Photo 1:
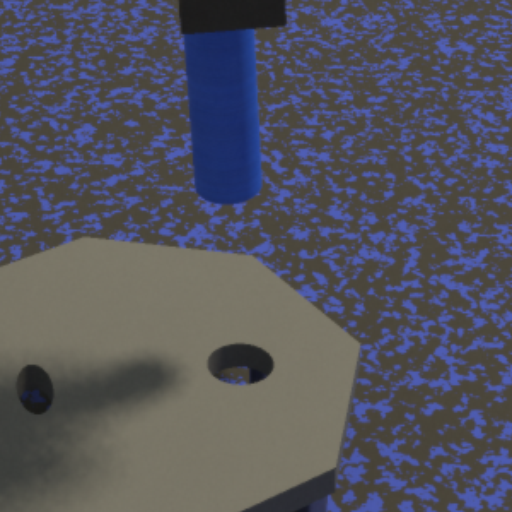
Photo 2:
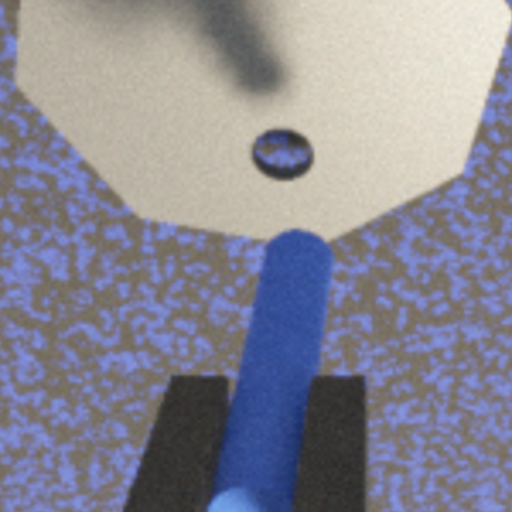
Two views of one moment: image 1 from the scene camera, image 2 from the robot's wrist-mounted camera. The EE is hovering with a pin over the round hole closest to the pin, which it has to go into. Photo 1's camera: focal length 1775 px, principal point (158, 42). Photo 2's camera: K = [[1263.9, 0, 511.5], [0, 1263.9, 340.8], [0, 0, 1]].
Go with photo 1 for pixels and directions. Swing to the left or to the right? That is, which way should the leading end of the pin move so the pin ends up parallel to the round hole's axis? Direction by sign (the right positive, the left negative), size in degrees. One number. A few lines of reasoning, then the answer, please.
Leading end at (228, 184)
20 mm back along its center line: (222, 83)
If it were straight, that would be at (228, 78)
The difference has a component of 6.5 px to the left
At about 6.19 px/mm, that's 6.5 / 6.19 = 1.1 mm
Its back end leans asin(1.1 / 20) = 3° that way, so its leading end points to the right
So: -3

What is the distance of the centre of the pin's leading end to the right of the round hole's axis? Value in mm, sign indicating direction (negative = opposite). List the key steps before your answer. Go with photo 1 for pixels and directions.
Leading end at (228, 184), round hole at (240, 363)
Gap along the axis ≈ 34.1 mm
Pushed straight in, it lands at (228, 350)
Its miss has a component of 12.3 px to the left
Scale that way ≈ 5.72 px/mm
Offset = 12.3 / 5.72 = 2.2 mm
So: -2.2

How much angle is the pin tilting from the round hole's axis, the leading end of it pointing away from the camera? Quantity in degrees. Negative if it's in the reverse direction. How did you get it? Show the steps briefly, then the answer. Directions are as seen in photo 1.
Leading end at (228, 184)
20 mm back along its center line: (222, 83)
If it were straight, that would be at (228, 78)
The difference has a component of 4.5 px nearer to the camera
At about 2.96 px/mm, that's 4.5 / 2.96 = 1.5 mm
Its back end leans asin(1.5 / 20) = 4° that way, so its leading end points further from the camera
So: 4

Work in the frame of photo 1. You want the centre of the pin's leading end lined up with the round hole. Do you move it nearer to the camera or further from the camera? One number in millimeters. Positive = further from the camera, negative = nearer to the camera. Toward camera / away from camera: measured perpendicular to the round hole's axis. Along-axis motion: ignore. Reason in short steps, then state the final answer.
Photo 1: leading end at (228, 184), round hole at (240, 363)
Photo 2: leading end at (299, 258), round hole at (282, 154)
Let g be the gap along the axis, d the offset away from photo 1's camera, and s the offset to the right in photo 1
s ≈ -2.1 mm
In photo 1 it looks 29.4 mm out along the axis: 0.79 g + 0.61 d = 29.4
In photo 2 it looks 3.6 mm across the axis (right is positive): 1.0 d + 0.05 s = 3.6
Solving: g = 34.4 mm, d = 3.7 mm
So: -3.7

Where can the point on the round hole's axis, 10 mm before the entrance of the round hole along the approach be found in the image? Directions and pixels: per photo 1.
(240, 316)

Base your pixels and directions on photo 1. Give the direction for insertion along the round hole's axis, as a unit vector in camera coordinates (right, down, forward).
[0.02, 0.89, 0.46]

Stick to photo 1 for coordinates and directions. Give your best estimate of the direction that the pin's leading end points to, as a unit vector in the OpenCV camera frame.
[0.07, 0.85, 0.52]

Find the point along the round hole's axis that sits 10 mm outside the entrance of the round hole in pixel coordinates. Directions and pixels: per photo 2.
(280, 185)

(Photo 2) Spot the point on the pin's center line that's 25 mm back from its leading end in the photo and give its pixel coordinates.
(282, 352)

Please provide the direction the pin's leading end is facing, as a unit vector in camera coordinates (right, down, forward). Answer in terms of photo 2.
[-0.03, -0.61, 0.79]

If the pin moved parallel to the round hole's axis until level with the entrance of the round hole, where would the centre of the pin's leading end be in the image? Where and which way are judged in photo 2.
(303, 145)

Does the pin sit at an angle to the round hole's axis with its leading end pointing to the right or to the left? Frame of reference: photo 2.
right

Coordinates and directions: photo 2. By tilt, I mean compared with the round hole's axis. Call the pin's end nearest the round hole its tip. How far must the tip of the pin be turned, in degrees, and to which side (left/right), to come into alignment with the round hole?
4 degrees, left
